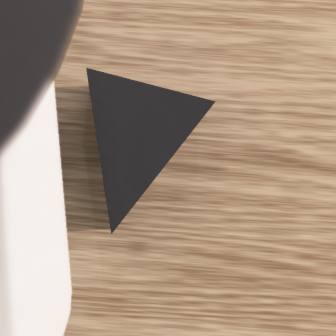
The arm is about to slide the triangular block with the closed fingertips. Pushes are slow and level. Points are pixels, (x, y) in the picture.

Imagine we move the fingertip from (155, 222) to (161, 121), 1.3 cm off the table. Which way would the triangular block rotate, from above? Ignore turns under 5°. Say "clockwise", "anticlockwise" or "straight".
anticlockwise
